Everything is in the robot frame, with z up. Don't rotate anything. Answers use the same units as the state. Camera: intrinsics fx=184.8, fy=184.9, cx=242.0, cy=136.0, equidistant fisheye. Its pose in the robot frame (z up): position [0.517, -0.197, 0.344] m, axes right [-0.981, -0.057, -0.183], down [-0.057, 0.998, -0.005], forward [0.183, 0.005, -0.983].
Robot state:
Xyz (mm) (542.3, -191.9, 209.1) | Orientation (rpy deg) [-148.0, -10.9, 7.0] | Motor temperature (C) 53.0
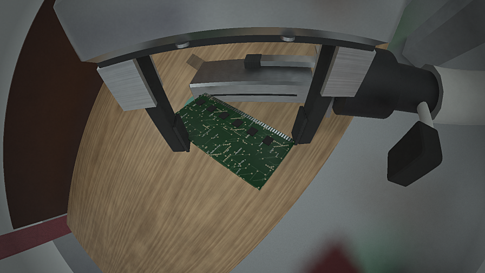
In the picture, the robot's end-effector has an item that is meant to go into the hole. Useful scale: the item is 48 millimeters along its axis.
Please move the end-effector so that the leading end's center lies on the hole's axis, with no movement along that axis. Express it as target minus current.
(4.2, 1.2, -1.6)
